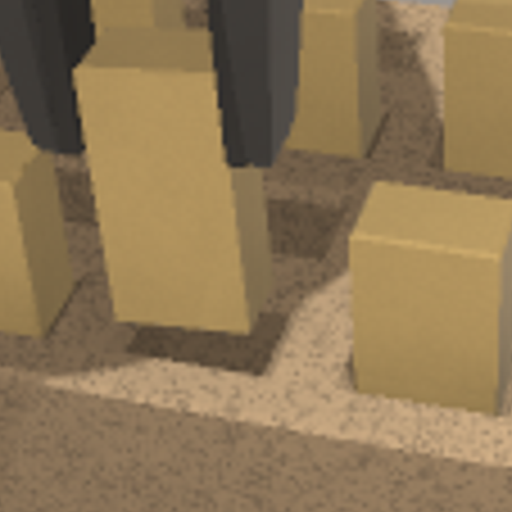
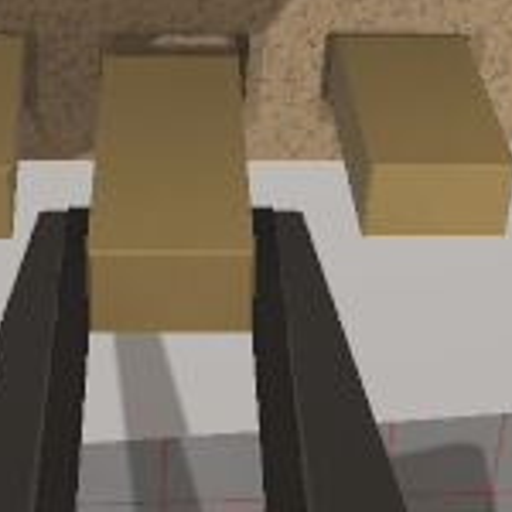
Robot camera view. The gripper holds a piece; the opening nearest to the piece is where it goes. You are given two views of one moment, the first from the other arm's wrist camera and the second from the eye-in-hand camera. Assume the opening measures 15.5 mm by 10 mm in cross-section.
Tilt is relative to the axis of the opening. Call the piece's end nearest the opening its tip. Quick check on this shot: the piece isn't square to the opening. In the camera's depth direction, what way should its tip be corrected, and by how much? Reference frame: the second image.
Toward the camera, 4.5°
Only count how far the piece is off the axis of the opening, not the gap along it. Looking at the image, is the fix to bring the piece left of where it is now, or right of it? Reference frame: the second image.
The fix is to bring it right.
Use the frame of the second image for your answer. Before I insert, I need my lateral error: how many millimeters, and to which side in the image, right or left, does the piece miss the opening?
1.2 mm, left
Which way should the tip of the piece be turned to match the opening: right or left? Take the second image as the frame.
Left
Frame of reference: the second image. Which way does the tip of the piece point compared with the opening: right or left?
Right
